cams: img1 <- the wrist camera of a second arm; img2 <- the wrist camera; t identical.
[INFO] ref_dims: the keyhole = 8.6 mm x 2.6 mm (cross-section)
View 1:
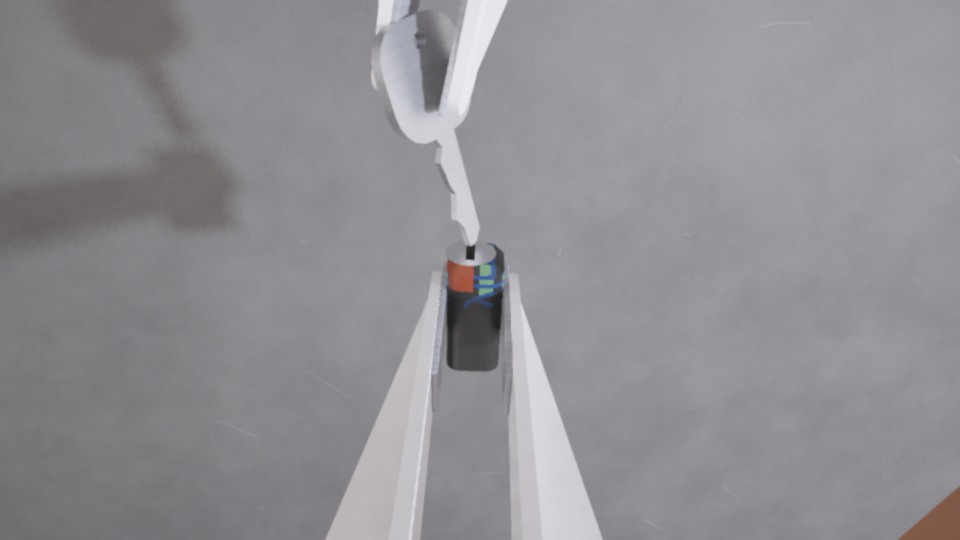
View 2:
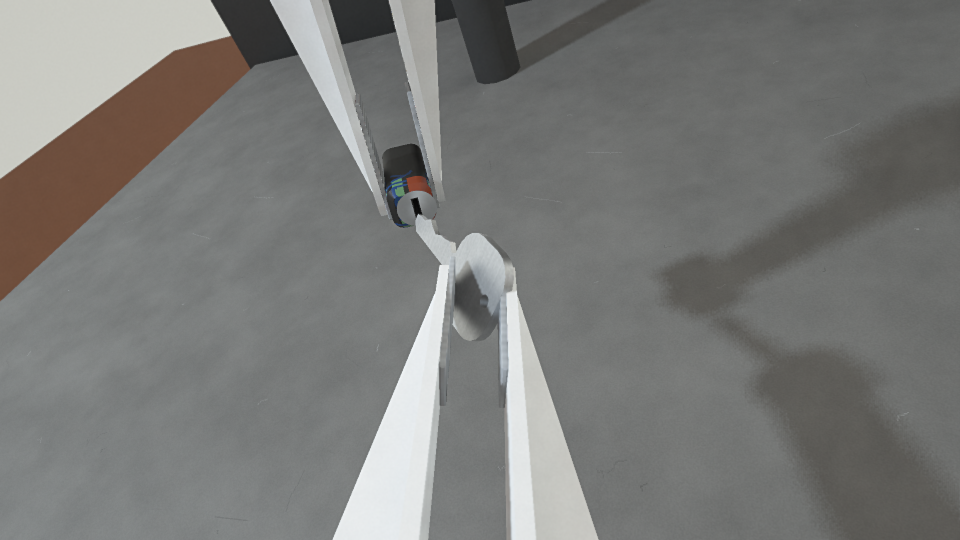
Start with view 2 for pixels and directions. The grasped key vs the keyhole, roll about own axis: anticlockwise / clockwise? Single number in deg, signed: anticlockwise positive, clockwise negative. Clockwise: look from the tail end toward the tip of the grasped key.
-36
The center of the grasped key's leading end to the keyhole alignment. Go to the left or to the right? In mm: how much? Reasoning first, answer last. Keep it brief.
Tip at [419, 217], keyhole at [417, 208]
Gap along the axis ≈ 1.2 mm
Pushed straight in, it lands at [418, 215]
Its miss has a component of 0.5 px to the right
Scale that way ≈ 2.88 px/mm
Offset = 0.5 / 2.88 = 0.2 mm
Answer: 0.2 mm left
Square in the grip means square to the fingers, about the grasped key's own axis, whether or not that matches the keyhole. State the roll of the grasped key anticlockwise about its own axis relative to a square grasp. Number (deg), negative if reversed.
-24
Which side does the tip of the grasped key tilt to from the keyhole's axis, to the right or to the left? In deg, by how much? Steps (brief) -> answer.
Tip at [419, 217]
50 mm back along its center line: [482, 294]
If it were straight, that would be at [437, 308]
The difference has a component of 47.1 px to the right
At about 3.57 px/mm, that's 47.1 / 3.57 = 13.2 mm
Its tail end leans asin(13.2 / 50) = 15° that way, so its tip points to the left
Answer: 15 deg left
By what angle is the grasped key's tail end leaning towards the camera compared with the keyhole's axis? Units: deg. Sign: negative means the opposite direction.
0
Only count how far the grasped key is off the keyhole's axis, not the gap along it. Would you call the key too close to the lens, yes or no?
No
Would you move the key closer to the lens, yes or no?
Yes
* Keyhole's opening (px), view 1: [470, 252]
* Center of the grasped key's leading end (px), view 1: [471, 243]
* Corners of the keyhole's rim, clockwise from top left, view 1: [466, 244], [475, 245], [474, 260], [465, 260]
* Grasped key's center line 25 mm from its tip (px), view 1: [447, 159]
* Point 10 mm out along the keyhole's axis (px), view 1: [471, 219]
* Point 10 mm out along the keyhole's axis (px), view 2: [419, 223]
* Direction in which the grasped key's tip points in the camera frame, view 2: [-0.44, -0.50, 0.75]
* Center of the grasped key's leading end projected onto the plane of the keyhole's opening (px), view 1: [471, 247]
